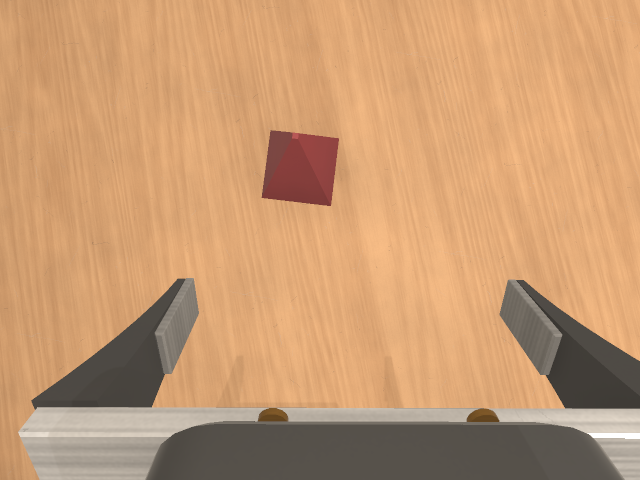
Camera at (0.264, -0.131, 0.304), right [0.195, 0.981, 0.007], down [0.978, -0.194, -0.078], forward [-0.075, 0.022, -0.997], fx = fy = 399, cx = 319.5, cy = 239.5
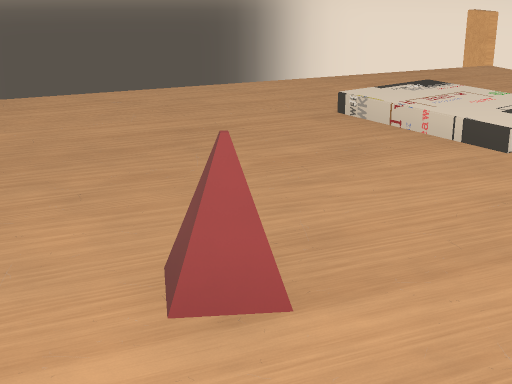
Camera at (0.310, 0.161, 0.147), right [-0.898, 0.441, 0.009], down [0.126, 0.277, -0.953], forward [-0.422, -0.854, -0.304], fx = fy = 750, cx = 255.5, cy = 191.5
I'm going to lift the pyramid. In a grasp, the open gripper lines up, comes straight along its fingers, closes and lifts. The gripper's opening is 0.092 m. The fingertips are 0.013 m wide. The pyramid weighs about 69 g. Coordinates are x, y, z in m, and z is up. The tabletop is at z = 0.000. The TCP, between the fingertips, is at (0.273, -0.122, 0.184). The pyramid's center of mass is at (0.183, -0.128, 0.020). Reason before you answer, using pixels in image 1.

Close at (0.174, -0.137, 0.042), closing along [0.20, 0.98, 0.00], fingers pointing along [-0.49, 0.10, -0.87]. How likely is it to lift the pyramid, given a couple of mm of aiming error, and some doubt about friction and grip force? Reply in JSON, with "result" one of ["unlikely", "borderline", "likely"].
Open fingertips: (213, 140) and (350, 141)
Their height above the table: 0.042 m
Way in: clear.
The fingers overlap it by 0.030 m from their tips.
Width at the pads: 0.026 m
Once gripped, the pads press on it about 20° from head-on.
Weight: about 69 g
Center of mass: (299, 160)
The pads can hold that.
Answer: {"result": "likely"}
